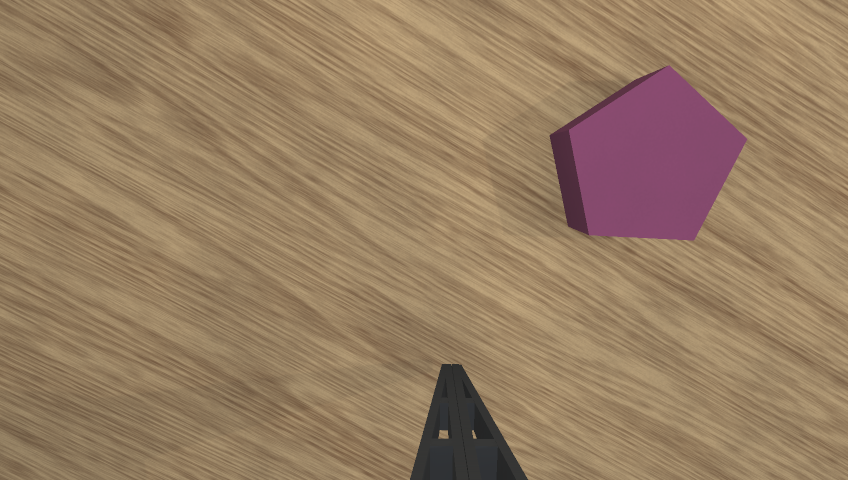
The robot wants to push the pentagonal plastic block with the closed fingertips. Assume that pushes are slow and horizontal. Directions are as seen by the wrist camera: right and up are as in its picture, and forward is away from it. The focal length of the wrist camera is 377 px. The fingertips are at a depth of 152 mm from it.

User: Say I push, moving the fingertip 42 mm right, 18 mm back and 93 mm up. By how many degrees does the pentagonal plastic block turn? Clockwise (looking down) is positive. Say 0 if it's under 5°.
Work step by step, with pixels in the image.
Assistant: The push goes from (451, 370) to (573, 127).
In the image, it goes mostly up.
The center of mass is at (637, 164).
The push's line passes left of the center of mass.
Pushing up, left of the center of mass, turns it clockwise.
Answer: 24

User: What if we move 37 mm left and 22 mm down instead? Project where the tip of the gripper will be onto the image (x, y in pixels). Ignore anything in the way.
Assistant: (360, 424)
